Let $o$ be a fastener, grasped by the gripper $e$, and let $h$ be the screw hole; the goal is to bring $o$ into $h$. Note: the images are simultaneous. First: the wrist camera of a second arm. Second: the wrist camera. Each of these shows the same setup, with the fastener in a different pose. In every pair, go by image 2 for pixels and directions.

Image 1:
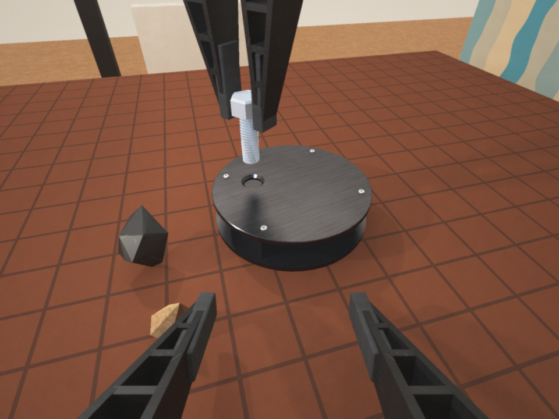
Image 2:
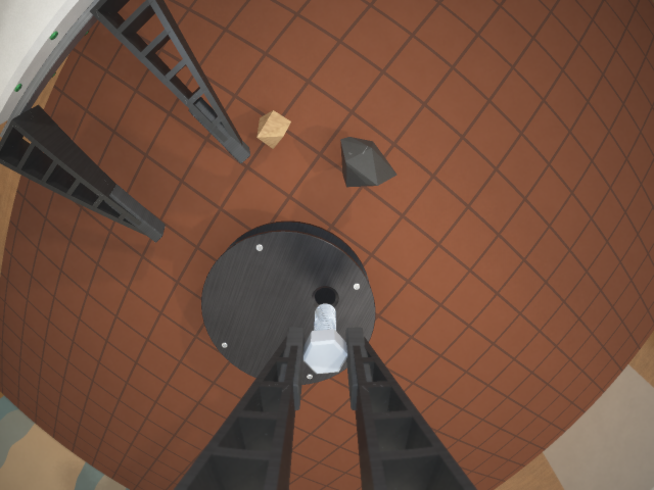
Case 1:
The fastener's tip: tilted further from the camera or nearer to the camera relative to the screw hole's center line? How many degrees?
0 degrees
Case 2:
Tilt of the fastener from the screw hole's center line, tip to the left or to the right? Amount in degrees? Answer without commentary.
0 degrees
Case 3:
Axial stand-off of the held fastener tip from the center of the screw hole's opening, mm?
18.1 mm

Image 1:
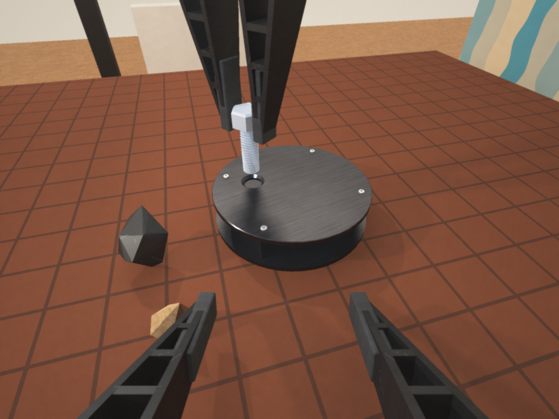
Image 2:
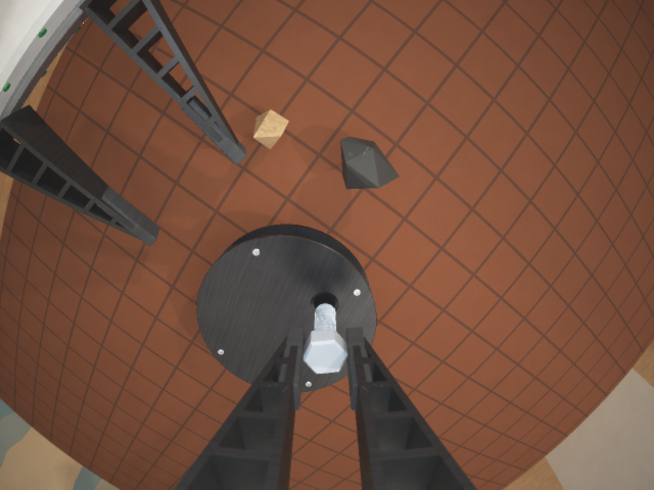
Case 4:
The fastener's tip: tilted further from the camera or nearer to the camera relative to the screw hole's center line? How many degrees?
0 degrees
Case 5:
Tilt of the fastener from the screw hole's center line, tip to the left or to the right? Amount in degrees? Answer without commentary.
0 degrees
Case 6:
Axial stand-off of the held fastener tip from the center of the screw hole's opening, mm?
9.9 mm

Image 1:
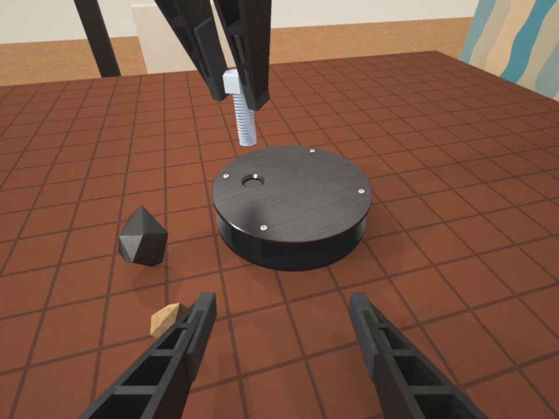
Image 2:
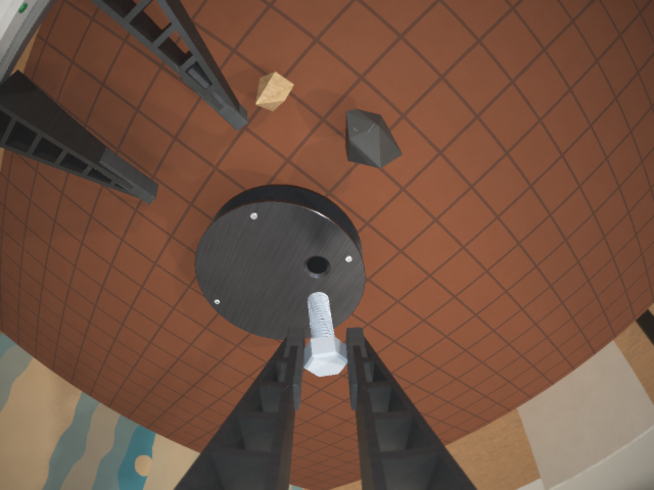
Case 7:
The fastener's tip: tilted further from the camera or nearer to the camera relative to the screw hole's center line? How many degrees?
Nearer, 3 degrees
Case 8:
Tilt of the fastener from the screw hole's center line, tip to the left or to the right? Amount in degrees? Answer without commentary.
Left, 7 degrees
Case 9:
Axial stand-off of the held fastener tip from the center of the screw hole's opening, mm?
30.6 mm

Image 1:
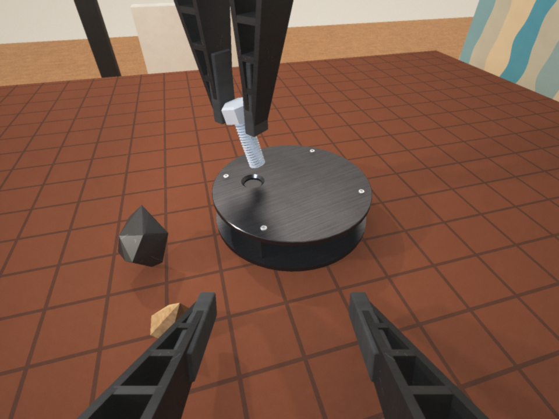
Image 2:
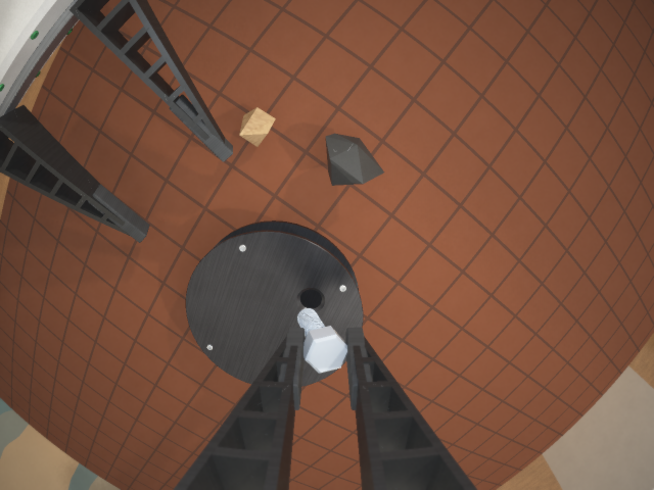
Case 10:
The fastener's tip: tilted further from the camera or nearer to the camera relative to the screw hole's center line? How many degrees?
Further, 7 degrees
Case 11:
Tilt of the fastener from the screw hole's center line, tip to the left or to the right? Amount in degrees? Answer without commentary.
Left, 14 degrees
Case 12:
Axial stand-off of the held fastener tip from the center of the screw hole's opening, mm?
13.0 mm
